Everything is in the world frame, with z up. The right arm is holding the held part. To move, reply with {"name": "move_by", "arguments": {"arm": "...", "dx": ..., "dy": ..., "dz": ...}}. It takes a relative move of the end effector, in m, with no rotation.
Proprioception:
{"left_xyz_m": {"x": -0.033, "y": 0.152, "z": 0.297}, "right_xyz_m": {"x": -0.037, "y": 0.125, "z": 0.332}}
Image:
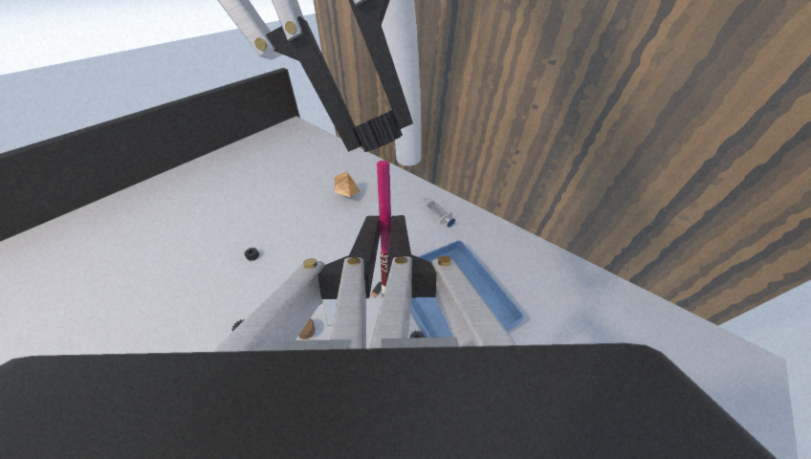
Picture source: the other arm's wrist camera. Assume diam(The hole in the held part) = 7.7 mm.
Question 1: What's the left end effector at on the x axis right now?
-0.033
